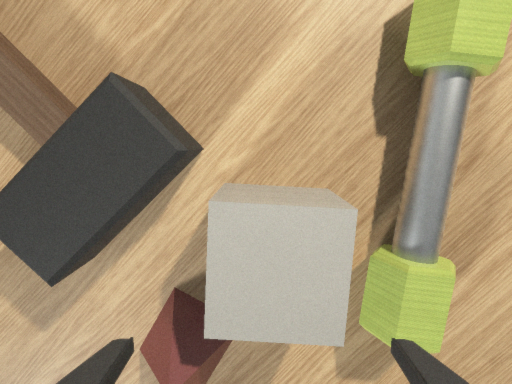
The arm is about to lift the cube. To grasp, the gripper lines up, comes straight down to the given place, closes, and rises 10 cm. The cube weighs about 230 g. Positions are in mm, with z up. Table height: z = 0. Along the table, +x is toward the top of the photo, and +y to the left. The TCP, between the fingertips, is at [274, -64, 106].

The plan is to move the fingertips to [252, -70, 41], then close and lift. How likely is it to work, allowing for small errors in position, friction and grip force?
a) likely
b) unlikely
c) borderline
a

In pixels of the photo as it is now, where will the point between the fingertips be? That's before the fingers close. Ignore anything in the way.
[273, 307]

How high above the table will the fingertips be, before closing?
41 mm

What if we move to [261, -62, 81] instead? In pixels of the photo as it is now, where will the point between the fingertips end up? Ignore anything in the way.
[256, 335]
